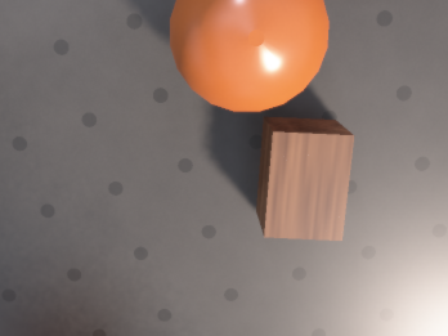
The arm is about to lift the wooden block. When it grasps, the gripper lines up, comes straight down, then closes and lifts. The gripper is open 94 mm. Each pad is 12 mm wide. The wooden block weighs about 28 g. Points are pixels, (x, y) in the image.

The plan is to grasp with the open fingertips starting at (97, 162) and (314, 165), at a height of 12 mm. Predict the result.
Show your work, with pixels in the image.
Way in: a finger hits the wooden block at (337, 192).
Answer: A finger hits the wooden block on the way in.
